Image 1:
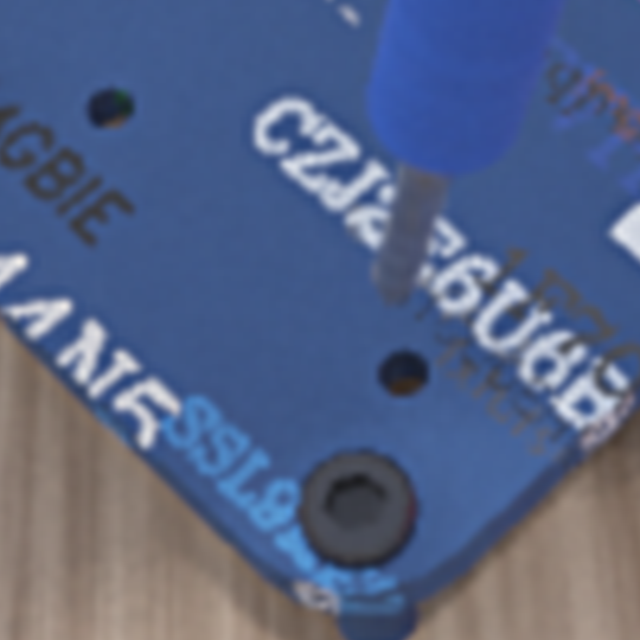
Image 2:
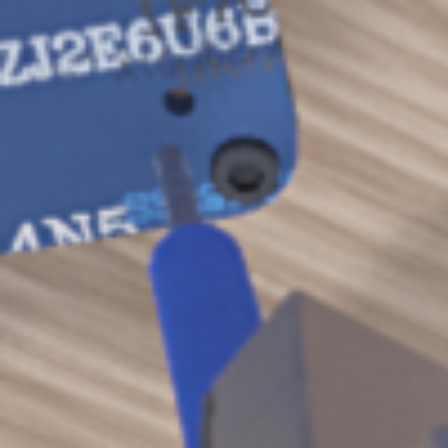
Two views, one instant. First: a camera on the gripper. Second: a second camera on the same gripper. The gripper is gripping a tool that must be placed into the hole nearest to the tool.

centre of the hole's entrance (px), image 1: [403, 373]
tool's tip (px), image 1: [387, 303]
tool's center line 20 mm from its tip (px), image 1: [435, 140]
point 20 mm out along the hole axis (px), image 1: [379, 199]
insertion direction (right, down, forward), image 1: [0.00, 0.53, 0.85]
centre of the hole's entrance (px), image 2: [179, 102]
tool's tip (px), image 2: [165, 142]
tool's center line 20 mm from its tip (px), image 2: [191, 243]
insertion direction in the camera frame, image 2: [-0.04, -0.61, 0.79]
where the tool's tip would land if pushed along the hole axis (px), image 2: [170, 101]
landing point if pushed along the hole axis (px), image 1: [396, 363]

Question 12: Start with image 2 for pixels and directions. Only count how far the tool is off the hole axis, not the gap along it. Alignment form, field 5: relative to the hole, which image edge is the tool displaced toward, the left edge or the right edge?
Left edge

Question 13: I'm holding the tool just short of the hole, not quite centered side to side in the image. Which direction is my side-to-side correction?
Rightward.

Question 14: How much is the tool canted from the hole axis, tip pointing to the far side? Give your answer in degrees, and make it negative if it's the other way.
7.7

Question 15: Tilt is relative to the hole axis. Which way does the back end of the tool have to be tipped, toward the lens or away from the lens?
Away from the lens

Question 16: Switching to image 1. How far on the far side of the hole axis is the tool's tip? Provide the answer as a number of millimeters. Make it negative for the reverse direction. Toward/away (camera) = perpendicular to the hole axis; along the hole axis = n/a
0.7

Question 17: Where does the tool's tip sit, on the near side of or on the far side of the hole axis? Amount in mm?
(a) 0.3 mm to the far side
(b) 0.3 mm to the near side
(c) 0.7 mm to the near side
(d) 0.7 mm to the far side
d
